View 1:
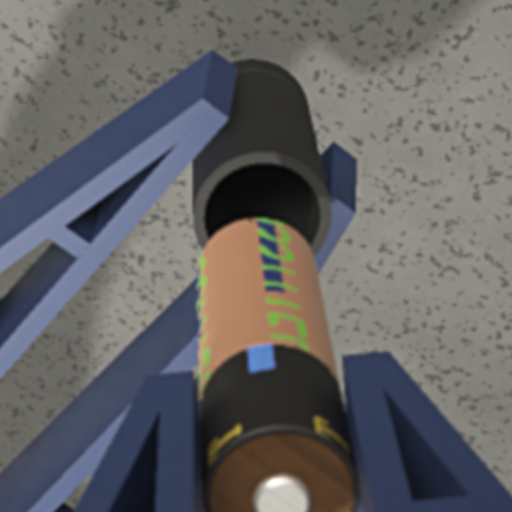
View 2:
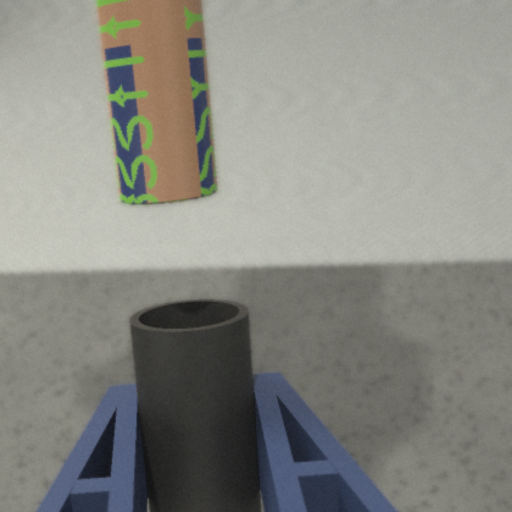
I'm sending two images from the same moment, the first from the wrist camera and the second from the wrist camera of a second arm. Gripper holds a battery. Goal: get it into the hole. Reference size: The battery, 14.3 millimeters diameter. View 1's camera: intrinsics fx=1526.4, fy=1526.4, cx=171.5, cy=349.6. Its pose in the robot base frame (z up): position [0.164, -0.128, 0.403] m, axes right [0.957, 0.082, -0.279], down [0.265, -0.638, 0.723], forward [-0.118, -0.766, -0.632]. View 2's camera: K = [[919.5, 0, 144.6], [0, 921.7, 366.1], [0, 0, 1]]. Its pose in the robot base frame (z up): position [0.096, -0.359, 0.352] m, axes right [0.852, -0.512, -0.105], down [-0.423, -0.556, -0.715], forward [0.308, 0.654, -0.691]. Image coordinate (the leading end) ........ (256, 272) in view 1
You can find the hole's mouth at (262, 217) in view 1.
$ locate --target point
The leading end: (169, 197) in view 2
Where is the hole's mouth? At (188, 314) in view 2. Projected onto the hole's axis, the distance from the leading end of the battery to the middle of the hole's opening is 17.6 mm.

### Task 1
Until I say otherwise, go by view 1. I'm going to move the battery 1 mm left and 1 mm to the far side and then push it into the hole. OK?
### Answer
Not yet. That move goes the wrong way. Shift the battery 1 mm right and 1 mm to the far side. Then guide it straight in.
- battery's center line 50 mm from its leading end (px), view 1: (281, 496)
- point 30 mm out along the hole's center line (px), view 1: (274, 323)
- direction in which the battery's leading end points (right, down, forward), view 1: [0.00, -0.45, 0.89]
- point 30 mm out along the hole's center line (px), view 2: (171, 107)
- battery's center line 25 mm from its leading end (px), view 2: (150, 12)
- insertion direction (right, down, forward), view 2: [0.10, 0.95, 0.31]
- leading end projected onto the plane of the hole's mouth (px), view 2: (179, 316)
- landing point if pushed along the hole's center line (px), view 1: (250, 214)
